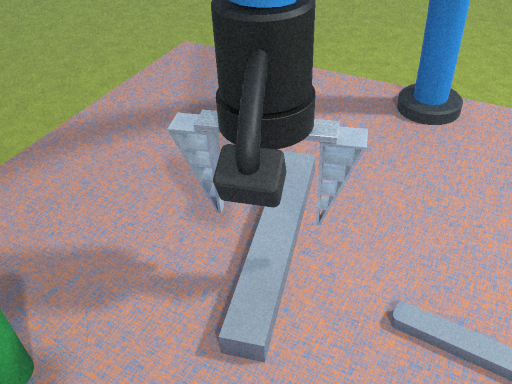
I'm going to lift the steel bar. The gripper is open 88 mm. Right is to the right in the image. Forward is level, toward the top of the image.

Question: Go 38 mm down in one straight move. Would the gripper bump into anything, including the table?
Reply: No.
